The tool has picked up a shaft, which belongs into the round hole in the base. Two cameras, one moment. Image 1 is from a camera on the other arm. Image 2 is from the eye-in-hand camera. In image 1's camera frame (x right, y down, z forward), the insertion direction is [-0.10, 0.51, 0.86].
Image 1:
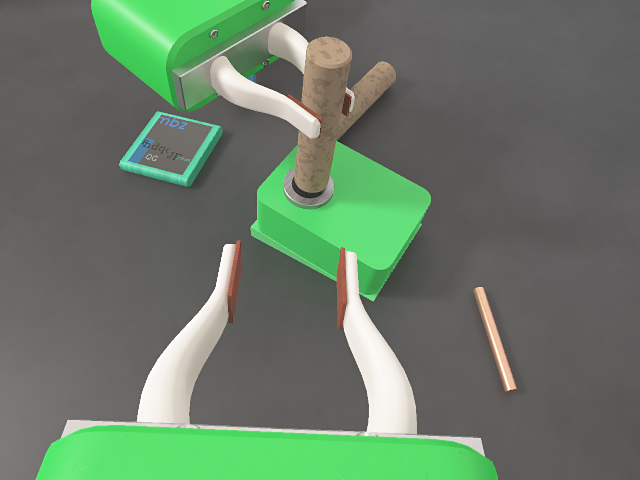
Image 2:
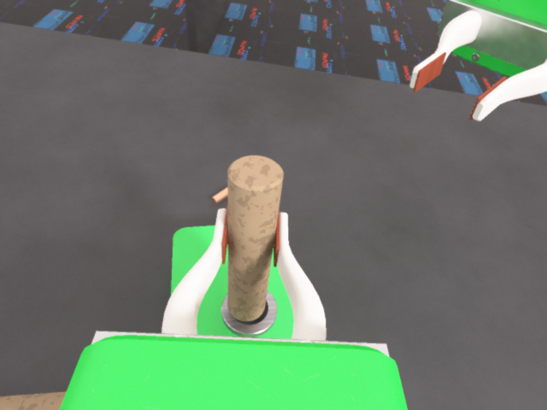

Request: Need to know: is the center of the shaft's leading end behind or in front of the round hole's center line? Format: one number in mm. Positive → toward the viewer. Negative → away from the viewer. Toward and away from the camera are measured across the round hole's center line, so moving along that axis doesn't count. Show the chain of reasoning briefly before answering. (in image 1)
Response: Image 1: leading end at (311, 179), round hole at (308, 184)
Image 2: leading end at (246, 305), round hole at (249, 307)
Let g be the gap along the axis, d the offset away from image 1's camera, and s the offset to the right in image 1
s ≈ 1.1 mm
In image 1 it looks 2.6 mm out along the axis: 0.6 g + 0.8 d = 2.6
In image 2 it looks 1.1 mm out along the axis: 0.5 g - 0.53 d + 0.68 s = 1.1
Solving: g = 2.3 mm, d = 1.5 mm
Answer: -1.5

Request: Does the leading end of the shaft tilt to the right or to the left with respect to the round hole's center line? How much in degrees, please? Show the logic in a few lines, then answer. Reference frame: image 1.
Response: Leading end at (311, 179)
50 mm back along its center line: (320, 118)
If it were straight, that would be at (320, 118)
The difference has a component of 0.0 px to the right
At about 2.03 px/mm, that's 0.0 / 2.03 = 0.0 mm
Its tail end leans asin(0.0 / 50) = 0° that way
Answer: 0 degrees

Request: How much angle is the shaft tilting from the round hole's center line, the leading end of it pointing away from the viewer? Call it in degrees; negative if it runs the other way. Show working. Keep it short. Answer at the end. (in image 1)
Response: If it were straight, the shaft would be seen about 38° from end-on
It's seen about 38° from end-on
Its tail end leans 38 - 38 = 0°
Answer: 0
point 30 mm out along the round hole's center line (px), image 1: (313, 149)
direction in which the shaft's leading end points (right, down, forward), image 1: [-0.10, 0.51, 0.86]
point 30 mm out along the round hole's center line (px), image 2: (252, 274)
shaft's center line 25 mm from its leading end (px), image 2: (248, 277)
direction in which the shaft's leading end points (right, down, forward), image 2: [-0.09, 0.72, 0.69]
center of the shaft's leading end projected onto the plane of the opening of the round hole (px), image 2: (246, 307)
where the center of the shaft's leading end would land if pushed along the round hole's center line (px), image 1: (311, 182)
